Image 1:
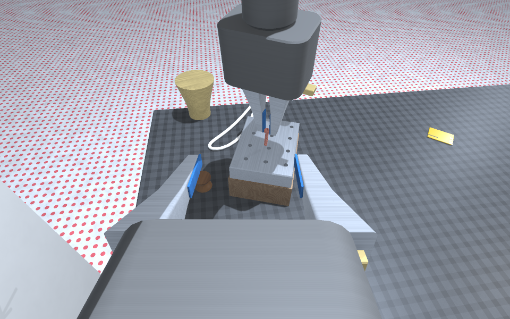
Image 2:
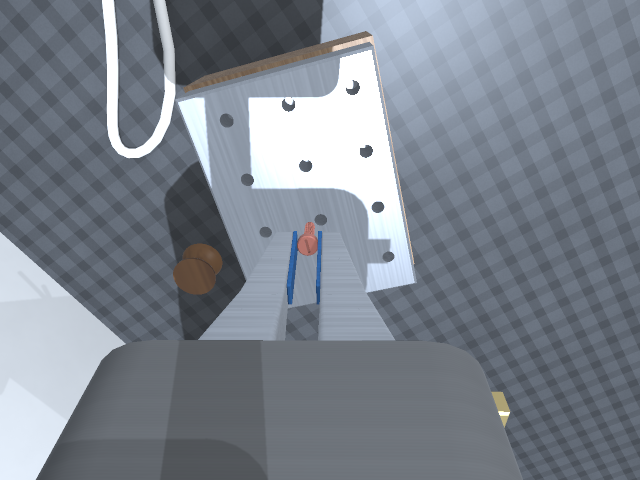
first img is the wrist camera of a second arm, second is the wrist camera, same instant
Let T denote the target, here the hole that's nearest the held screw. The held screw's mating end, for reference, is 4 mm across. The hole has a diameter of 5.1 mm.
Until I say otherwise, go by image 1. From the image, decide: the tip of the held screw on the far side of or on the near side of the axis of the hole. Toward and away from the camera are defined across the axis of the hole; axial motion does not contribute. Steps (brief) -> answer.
Image 1: tip at (265, 144), hole at (268, 148)
Image 2: tip at (310, 226), hole at (320, 219)
Let g be the gap along the axis, d the offset away from image 1's camera, and s the offset to the right in image 1
s ≈ -4.3 mm
In image 1 it looks 3.6 mm out along the axis: 0.72 g + 0.69 d + 0.01 s = 3.6
In image 2 it looks 2.7 mm out along the axis: 0.43 g - 0.83 d - 0.35 s = 2.7
Solving: g = 4.3 mm, d = 0.8 mm
Answer: Far side
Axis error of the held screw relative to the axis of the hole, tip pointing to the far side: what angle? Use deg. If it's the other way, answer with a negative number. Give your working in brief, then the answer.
If it were straight, the held screw would be seen about 47° from end-on
It's seen about 54° from end-on
Its rear end leans 54 - 47 = 7° to the far side, so its tip points to the near side
Answer: -7
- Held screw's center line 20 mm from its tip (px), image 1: (267, 131)
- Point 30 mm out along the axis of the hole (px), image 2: (319, 256)
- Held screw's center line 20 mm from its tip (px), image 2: (307, 244)
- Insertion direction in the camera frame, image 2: [0.02, -0.47, 0.88]
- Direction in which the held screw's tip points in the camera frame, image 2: [0.02, -0.35, 0.94]
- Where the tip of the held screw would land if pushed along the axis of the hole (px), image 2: (310, 221)
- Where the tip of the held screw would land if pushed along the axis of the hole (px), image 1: (265, 147)
